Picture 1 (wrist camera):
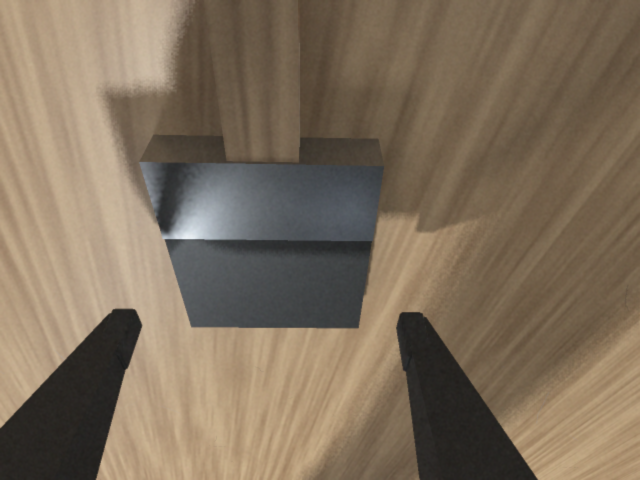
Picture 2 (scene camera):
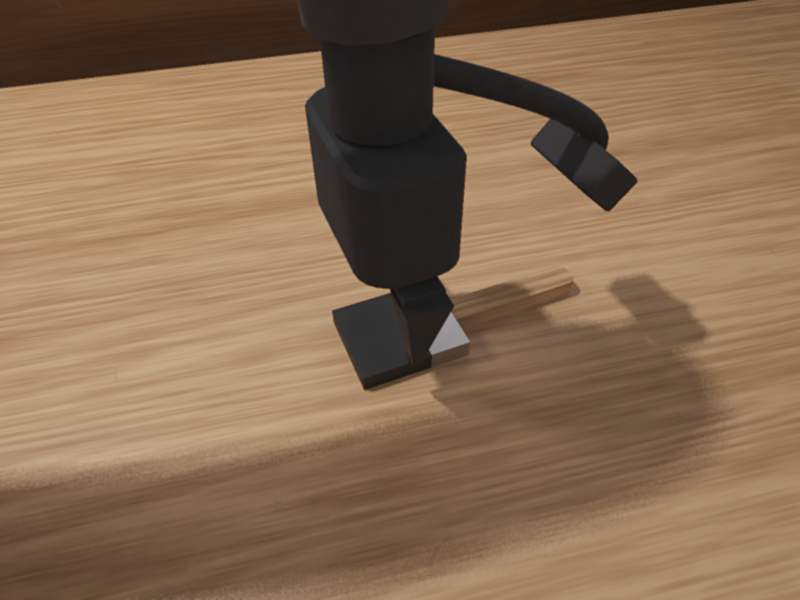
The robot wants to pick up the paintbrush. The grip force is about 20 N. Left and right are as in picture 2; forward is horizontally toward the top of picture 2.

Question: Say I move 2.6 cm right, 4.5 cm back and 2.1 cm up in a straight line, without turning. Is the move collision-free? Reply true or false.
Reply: true
